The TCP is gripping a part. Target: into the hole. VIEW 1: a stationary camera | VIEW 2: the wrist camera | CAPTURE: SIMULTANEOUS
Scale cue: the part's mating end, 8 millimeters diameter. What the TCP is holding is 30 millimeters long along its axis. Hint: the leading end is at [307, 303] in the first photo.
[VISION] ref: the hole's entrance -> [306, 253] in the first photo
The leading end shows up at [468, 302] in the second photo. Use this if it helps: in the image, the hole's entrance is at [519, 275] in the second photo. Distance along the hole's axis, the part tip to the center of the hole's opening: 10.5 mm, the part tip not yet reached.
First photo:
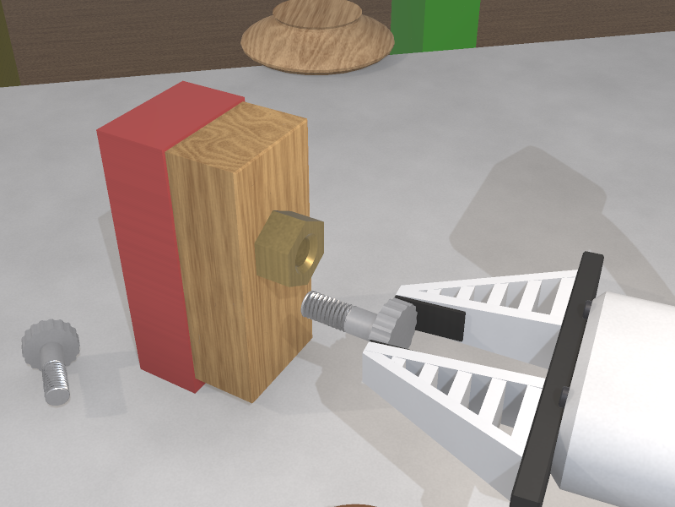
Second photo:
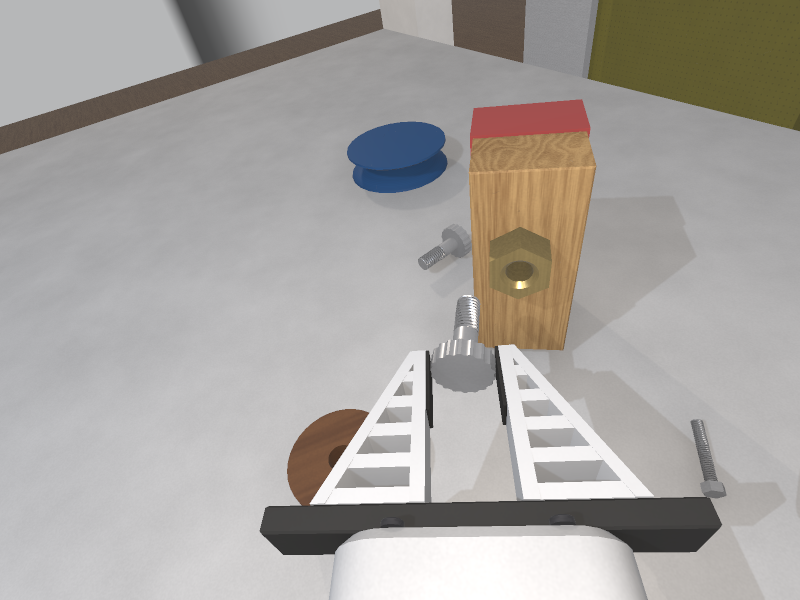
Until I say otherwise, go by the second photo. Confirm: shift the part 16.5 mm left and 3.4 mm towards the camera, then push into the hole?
No. That move goes the wrong way. Shift the part 16.5 mm right and 3.4 mm towards the camera. Then guide it straight in.
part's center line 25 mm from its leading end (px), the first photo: [386, 332]
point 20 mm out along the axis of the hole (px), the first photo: [365, 274]
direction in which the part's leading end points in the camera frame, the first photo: [-0.87, -0.29, 0.41]
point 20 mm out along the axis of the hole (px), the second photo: [520, 318]
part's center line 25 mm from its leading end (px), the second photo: [463, 361]
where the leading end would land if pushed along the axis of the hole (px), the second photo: [470, 281]
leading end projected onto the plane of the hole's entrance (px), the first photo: [276, 291]

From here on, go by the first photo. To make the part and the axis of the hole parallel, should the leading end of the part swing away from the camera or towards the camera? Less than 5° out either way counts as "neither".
neither

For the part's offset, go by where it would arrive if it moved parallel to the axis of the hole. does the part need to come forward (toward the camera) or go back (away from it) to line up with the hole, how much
back, 10.3 mm

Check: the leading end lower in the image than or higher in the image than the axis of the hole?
lower

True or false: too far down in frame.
True
